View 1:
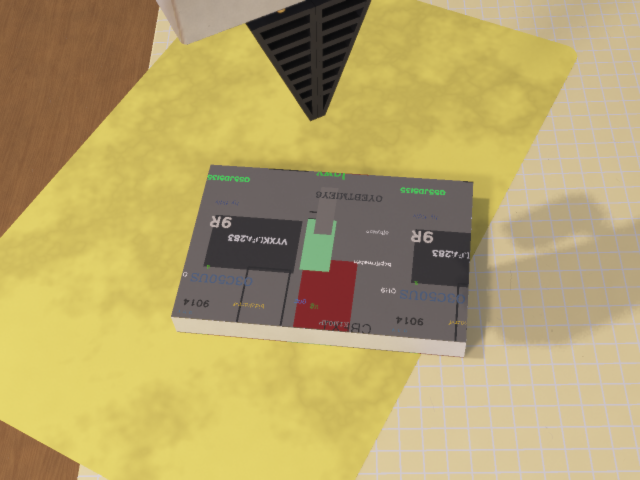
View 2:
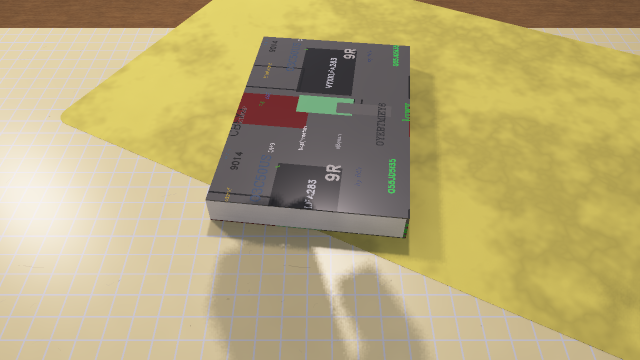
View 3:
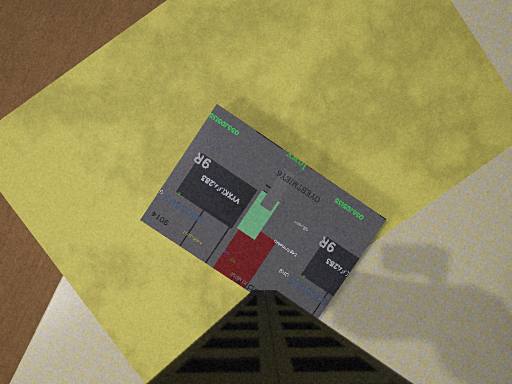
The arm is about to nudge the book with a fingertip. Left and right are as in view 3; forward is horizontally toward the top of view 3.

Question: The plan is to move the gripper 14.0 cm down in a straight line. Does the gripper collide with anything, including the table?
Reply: No
